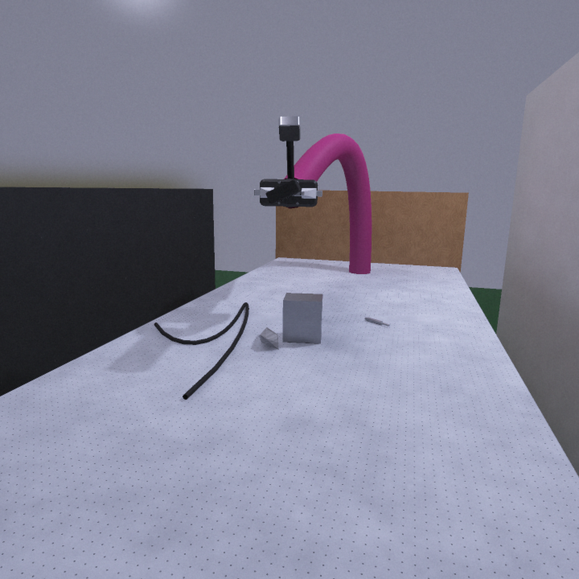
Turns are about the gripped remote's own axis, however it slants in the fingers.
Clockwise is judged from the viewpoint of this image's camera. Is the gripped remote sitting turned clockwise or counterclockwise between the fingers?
Counterclockwise

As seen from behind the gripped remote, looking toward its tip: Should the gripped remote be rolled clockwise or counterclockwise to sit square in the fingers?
Counterclockwise

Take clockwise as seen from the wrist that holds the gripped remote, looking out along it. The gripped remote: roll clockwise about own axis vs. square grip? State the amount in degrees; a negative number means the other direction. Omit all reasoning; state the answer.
26

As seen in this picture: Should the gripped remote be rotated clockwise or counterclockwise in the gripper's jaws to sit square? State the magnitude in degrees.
Clockwise, 26°

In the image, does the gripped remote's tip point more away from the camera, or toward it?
Toward
